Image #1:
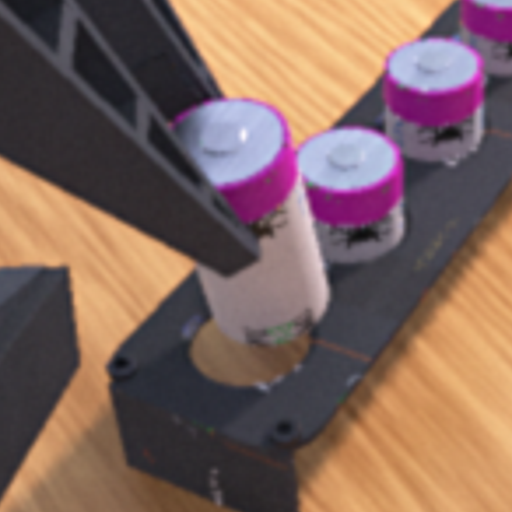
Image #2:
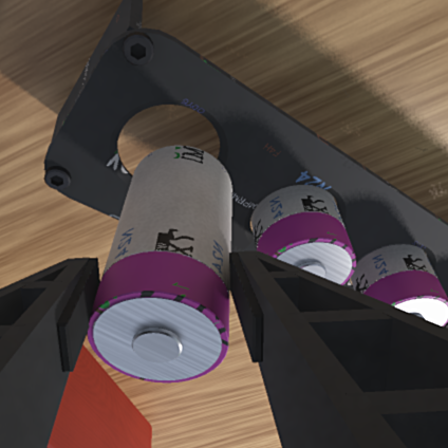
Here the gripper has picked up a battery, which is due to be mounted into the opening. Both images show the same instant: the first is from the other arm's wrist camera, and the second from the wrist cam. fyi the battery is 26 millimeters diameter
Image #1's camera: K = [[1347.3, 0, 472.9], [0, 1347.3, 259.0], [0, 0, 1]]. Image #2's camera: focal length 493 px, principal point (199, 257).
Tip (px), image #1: (270, 300)
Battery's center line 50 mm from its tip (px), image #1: (223, 141)
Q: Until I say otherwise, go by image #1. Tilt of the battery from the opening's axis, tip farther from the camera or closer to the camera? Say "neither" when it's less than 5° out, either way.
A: Farther
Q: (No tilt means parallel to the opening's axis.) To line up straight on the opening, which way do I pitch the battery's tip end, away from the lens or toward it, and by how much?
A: Toward the lens, 6.8°
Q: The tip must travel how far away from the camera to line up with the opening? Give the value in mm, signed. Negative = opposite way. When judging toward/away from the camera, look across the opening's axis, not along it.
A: -2.6
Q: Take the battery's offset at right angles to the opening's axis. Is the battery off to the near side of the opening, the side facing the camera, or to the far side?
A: far
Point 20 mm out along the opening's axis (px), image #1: (240, 273)
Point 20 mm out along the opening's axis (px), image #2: (170, 204)
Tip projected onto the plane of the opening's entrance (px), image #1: (273, 327)
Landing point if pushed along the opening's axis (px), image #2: (180, 170)
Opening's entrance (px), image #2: (169, 153)
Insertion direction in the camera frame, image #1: [-0.01, 0.75, 0.66]
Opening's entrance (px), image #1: (249, 338)
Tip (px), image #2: (181, 189)
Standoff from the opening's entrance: 8.3 mm
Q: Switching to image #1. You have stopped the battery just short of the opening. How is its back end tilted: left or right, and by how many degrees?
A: Left, 6.2°
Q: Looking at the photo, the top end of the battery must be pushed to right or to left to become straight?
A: right
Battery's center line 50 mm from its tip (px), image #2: (157, 342)
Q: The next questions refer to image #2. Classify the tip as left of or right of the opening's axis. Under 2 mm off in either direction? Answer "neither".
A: Right
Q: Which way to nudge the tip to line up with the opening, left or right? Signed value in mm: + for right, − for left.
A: -2.9
